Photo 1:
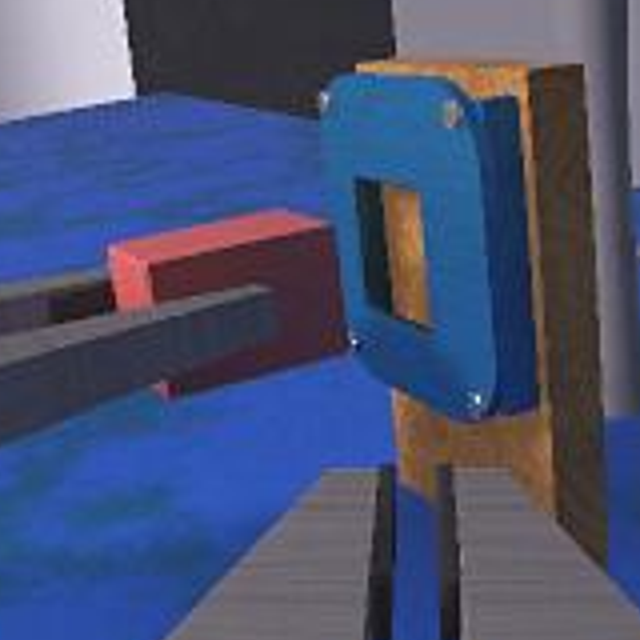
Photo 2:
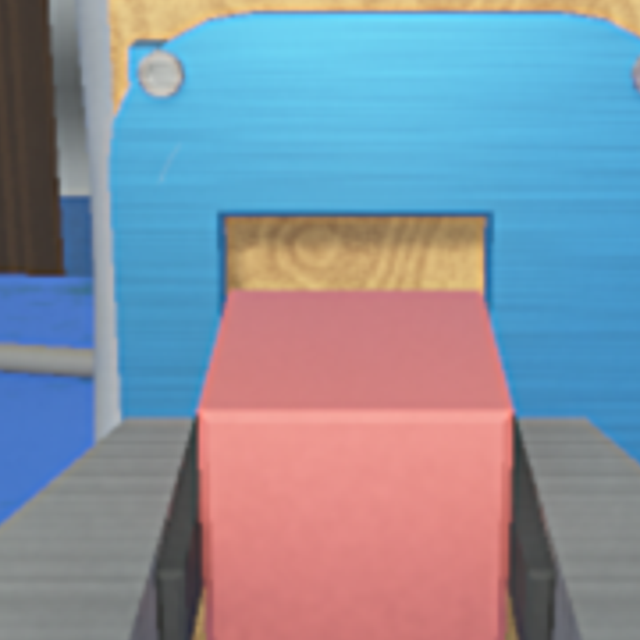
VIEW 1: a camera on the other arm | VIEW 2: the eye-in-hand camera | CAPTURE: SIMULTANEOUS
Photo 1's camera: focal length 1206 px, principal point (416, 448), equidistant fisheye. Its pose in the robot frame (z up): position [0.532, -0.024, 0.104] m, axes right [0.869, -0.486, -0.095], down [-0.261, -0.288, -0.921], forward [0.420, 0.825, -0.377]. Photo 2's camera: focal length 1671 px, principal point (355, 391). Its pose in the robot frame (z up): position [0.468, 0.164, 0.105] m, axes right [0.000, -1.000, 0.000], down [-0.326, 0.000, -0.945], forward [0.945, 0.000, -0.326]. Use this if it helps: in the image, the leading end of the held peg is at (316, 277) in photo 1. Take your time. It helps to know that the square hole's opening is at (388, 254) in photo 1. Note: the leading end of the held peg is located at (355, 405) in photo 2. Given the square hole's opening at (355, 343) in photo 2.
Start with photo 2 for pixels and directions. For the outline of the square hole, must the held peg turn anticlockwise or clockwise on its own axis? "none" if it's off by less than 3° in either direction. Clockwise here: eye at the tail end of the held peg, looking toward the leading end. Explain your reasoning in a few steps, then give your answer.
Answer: Across its leading end, its midline runs from (241, 405) to (469, 405)
Matched to the square hole, that would run from (241, 405) to (469, 405)
So it's rolled about 0°
Final answer: none

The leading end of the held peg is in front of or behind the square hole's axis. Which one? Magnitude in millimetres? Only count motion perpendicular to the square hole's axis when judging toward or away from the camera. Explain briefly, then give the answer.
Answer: Photo 2: leading end at (355, 405), square hole at (355, 343)
Photo 1: leading end at (316, 277), square hole at (388, 254)
Let g be the gap along the axis, d the offset away from photo 2's camera, and s the offset to the right in photo 2
s ≈ 0.0 mm
In photo 2 it looks 5.6 mm out along the axis: 0.3 g + 0.95 d = 5.6
In photo 1 it looks 13.1 mm out along the axis: 0.9 g + 0.11 d - 0.42 s = 13.1
Solving: g = 14.4 mm, d = 1.4 mm
Final answer: Behind, 1.4 mm

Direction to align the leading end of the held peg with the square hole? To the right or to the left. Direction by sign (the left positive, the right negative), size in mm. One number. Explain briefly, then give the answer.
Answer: Leading end at (355, 405), square hole at (355, 343)
Gap along the axis ≈ 14.4 mm
Pushed straight in, it lands at (355, 357)
Its miss has a component of 0.1 px to the right
Scale that way ≈ 10.04 px/mm
Offset = 0.1 / 10.04 = 0.0 mm
Final answer: 0.0

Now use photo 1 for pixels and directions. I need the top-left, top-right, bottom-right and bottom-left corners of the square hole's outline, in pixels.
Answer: (349, 177), (416, 191), (430, 336), (364, 308)

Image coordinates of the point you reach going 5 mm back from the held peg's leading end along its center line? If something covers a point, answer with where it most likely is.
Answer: (290, 283)

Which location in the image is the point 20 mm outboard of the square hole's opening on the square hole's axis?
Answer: (286, 276)

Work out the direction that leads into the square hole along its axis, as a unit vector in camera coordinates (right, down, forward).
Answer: [0.87, -0.26, 0.42]

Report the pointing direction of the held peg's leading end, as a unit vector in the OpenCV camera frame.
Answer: [0.87, -0.26, 0.42]

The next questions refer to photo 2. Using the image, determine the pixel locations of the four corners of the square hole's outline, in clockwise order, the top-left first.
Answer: (224, 218), (486, 218), (480, 463), (230, 463)

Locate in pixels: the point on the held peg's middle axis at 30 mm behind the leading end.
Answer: (355, 539)

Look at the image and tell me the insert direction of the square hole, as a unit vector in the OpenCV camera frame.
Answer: [0.00, -0.33, 0.95]

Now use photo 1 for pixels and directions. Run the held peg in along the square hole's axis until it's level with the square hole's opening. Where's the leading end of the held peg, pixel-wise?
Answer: (389, 261)
